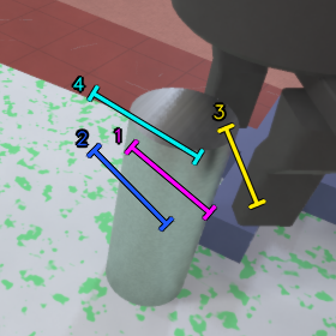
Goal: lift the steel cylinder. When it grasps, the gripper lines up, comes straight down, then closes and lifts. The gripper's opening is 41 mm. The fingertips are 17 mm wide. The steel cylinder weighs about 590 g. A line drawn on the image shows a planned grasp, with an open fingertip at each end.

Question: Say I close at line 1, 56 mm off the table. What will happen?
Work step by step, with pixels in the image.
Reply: Open fingertips: (131, 147) and (209, 212)
Way in: clear.
The fingers overlap it by 27 mm from their tips.
Width at the pads: 33 mm
Once gripped, the pads press on it head-on.
Weight: about 590 g
Center of mass: (160, 207), 0 mm horizontally from the middle of where it's gripped
The pads can hold that.
Answer: It's held firmly, and lifts cleanly.
